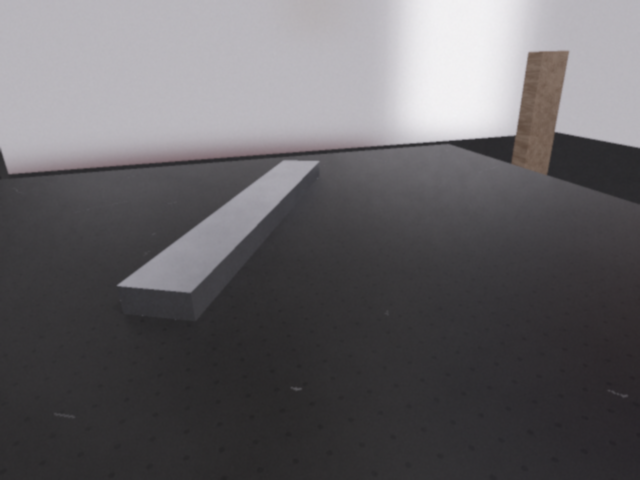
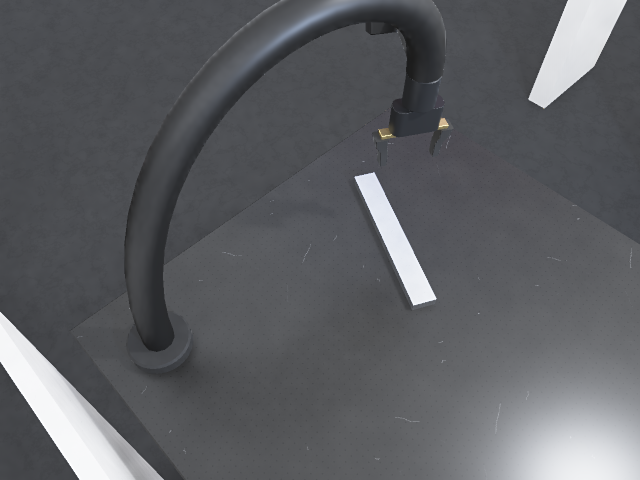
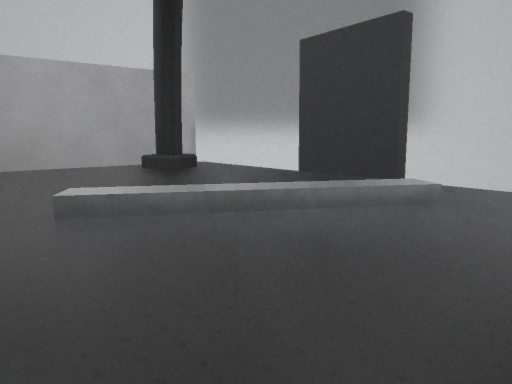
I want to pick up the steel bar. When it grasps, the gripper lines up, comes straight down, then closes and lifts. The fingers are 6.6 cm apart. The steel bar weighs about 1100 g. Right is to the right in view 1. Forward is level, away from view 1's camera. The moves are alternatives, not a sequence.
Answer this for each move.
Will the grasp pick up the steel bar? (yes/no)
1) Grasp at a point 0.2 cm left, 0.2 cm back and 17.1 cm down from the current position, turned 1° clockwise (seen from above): yes
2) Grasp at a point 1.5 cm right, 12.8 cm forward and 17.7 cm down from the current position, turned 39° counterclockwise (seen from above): no
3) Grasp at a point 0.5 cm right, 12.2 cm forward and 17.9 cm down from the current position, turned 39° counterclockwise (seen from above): no
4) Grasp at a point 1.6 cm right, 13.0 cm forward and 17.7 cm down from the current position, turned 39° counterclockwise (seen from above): no
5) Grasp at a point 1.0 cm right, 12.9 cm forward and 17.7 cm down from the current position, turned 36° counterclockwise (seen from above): no
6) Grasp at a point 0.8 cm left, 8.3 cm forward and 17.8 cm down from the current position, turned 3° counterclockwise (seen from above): no
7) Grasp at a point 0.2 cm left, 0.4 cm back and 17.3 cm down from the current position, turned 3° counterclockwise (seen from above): yes
